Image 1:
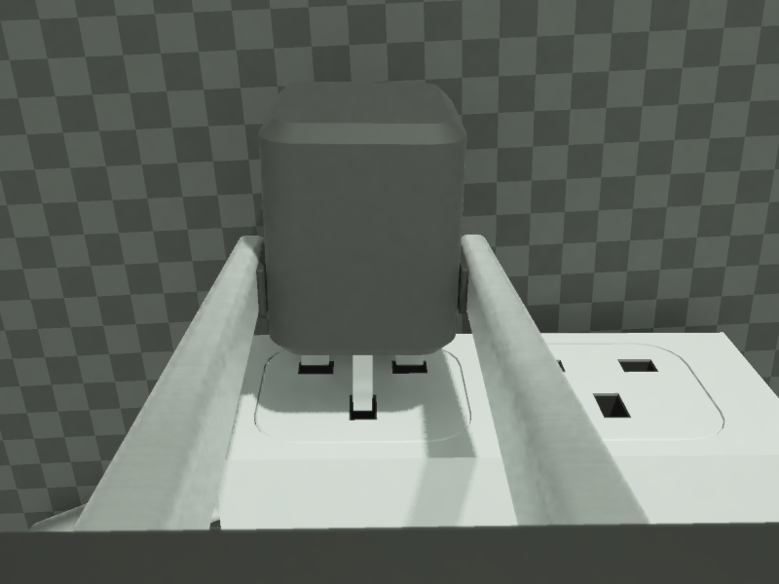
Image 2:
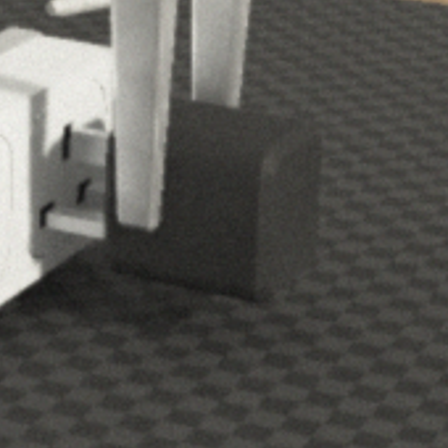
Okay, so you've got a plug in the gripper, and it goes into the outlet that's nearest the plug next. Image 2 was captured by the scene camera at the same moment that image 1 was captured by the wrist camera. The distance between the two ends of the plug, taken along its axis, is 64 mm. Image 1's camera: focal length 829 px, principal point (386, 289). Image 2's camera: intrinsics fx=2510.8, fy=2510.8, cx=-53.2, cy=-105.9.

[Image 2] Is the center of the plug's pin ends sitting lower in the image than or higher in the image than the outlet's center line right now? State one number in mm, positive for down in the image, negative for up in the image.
0.0

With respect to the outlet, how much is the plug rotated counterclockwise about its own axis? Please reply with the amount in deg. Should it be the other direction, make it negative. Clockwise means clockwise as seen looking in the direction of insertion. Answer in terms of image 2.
0

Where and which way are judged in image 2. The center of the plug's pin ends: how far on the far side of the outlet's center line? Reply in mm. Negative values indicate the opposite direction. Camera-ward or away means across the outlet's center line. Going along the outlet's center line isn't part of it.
0.1
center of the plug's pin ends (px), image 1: (362, 383)
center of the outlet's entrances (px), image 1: (363, 388)
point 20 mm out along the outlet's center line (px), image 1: (362, 309)
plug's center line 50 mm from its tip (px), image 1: (363, 168)
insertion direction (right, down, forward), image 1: [-0.01, 0.91, 0.42]
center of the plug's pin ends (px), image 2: (71, 169)
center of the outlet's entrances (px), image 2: (66, 168)
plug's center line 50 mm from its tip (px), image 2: (246, 203)
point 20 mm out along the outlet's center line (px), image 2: (135, 182)
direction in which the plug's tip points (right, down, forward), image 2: [-0.87, -0.12, 0.48]
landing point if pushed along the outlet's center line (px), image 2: (66, 168)
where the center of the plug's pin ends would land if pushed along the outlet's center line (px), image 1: (362, 388)
